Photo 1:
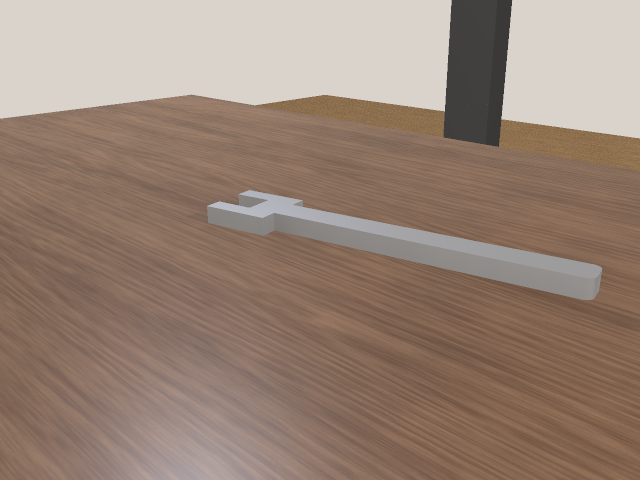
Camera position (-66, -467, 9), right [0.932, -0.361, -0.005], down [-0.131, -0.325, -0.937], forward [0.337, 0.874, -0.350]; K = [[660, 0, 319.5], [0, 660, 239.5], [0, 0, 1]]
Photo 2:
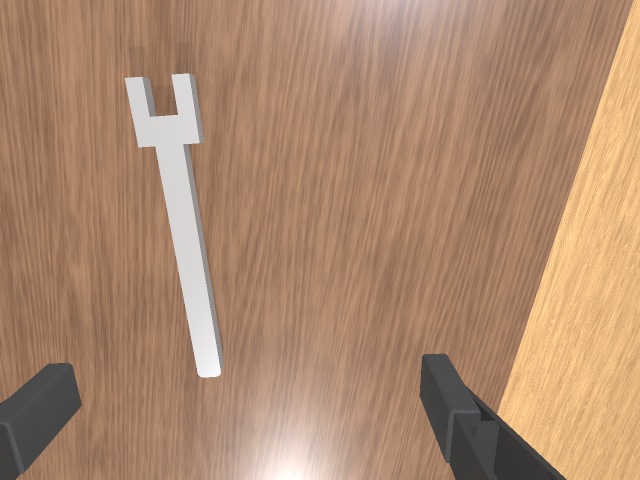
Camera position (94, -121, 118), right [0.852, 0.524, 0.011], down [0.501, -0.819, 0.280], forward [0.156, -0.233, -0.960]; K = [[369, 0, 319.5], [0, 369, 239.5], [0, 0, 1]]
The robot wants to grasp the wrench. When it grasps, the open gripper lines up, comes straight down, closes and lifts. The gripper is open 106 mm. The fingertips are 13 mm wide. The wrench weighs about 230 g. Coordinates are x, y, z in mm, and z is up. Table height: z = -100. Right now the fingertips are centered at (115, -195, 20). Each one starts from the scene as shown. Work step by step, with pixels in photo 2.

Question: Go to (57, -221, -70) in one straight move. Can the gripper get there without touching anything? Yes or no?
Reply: Path of the gripper's tip: (249, 380) to (159, 258)
Height above the table: 120 mm to 30 mm
Nothing is in the way.
Answer: Yes

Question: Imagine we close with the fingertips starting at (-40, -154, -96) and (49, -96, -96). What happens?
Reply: Open fingertips: (64, 47) and (267, 42)
Their height above the table: 4 mm
Way in: clear.
Between the pads: nothing. They close 8 mm to the side of it.
Answer: The fingers miss it, and close on air.

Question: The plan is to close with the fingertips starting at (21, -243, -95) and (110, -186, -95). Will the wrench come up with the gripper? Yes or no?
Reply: Open fingertips: (105, 246) and (282, 242)
Their height above the table: 5 mm
Way in: clear.
The fingers overlap it by 4 mm from their tips.
Width at the pads: 15 mm
Once gripped, the pads press on it head-on.
Weight: about 230 g
Center of mass: (186, 228), 10 mm horizontally from the middle of where it's gripped
The pads can hold that.
Answer: Yes

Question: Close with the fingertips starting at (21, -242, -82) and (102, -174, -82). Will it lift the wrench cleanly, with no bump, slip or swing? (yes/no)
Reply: Open fingertips: (94, 250) and (279, 224)
Their height above the table: 18 mm
Way in: clear.
Between the pads: nothing. They close 9 mm short of it.
Answer: no
